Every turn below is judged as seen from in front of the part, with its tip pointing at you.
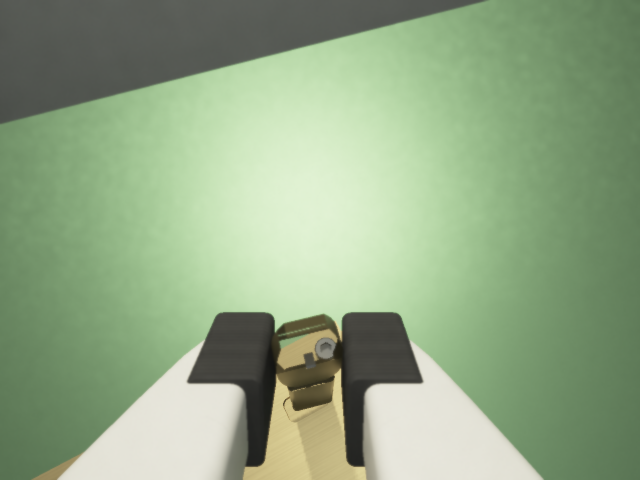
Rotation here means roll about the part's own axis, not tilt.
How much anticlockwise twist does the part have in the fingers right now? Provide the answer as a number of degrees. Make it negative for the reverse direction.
-14.1

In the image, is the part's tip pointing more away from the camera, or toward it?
away

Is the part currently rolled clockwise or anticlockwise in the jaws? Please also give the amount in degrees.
clockwise, 14.1°
